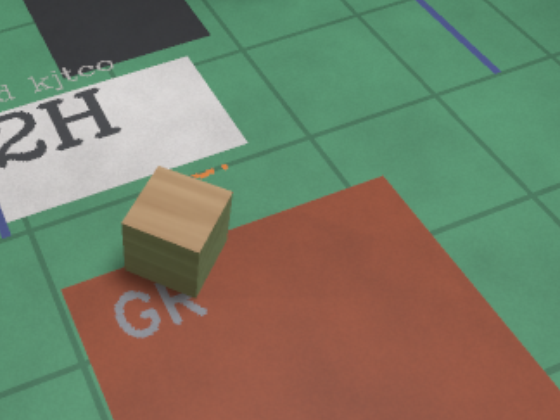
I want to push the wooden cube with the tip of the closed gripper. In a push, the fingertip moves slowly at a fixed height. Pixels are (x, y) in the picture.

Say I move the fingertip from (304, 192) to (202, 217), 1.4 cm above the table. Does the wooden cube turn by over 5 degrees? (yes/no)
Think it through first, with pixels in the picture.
In the picture, it goes mostly left.
The center of mass is at (177, 232). Projected to the push's height, it's at (177, 225).
The push's line passes through the center of mass.
Pushing left, through the center of mass, slides it with almost no turn.
Answer: no
